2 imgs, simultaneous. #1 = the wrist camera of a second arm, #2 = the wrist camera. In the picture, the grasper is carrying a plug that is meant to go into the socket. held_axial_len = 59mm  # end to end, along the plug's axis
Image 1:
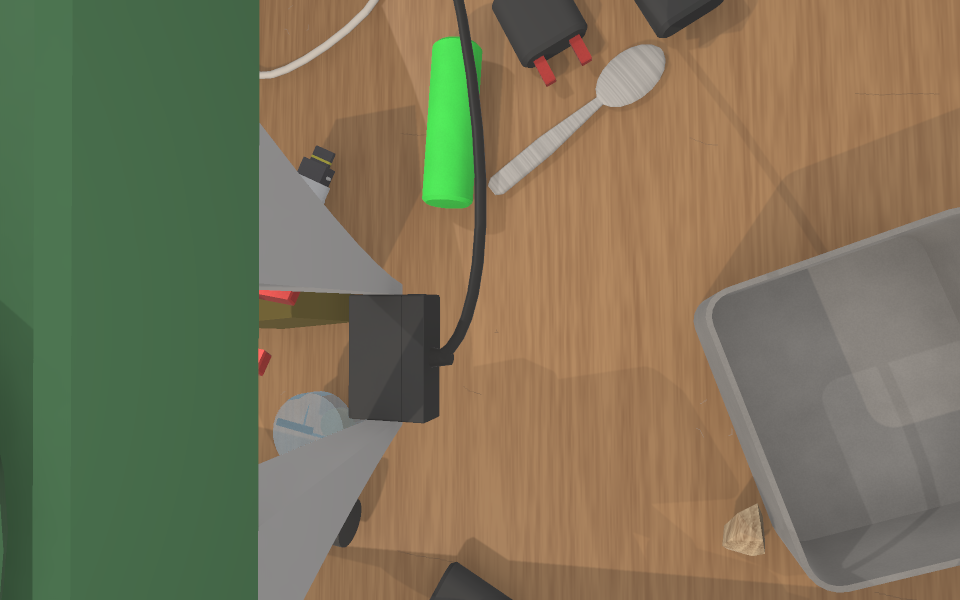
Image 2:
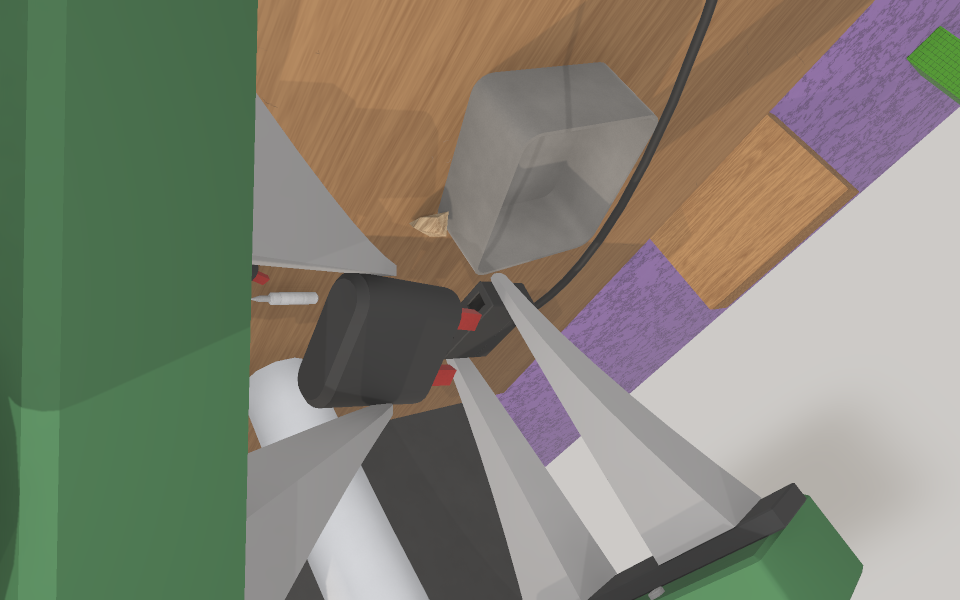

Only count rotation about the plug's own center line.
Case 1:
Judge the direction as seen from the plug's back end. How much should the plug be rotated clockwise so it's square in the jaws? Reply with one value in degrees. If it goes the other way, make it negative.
-25
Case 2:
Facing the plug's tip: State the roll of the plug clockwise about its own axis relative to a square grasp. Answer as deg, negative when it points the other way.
-25
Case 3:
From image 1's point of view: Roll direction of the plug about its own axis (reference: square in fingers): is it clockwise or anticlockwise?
anticlockwise
